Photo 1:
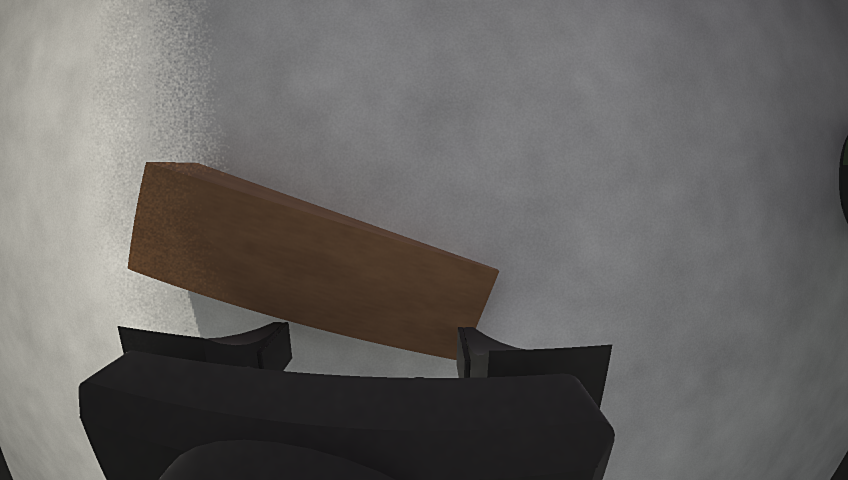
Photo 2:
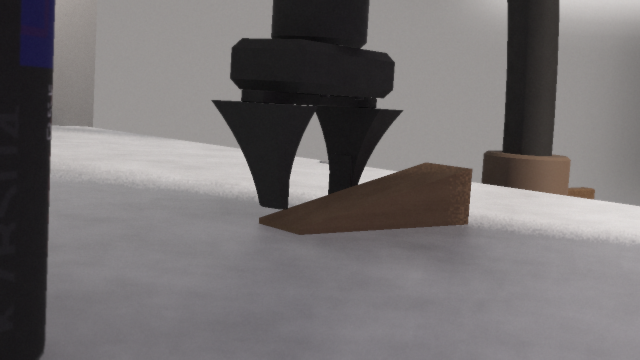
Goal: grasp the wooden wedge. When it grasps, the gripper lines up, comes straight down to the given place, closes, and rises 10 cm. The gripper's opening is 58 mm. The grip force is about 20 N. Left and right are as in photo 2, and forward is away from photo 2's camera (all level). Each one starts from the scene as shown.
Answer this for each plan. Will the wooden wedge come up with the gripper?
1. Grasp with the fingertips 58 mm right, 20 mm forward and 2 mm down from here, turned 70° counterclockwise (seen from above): Yes
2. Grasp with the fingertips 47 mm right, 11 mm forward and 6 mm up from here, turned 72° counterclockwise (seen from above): Yes
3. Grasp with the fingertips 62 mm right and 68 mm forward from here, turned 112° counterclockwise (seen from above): No
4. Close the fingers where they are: No
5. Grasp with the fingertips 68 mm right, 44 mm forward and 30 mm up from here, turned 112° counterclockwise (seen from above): No
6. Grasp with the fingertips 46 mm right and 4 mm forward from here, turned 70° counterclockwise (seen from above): Yes
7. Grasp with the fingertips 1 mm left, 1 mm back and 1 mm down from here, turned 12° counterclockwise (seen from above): No
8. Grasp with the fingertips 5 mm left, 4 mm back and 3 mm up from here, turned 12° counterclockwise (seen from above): No
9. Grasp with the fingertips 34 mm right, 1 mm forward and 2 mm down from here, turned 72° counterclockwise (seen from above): Yes
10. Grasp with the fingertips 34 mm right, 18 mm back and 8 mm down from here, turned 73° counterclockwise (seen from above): No
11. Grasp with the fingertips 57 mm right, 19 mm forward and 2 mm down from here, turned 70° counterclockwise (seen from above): Yes
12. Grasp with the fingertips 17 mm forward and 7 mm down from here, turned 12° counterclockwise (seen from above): No
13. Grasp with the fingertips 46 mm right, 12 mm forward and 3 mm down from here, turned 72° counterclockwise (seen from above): Yes
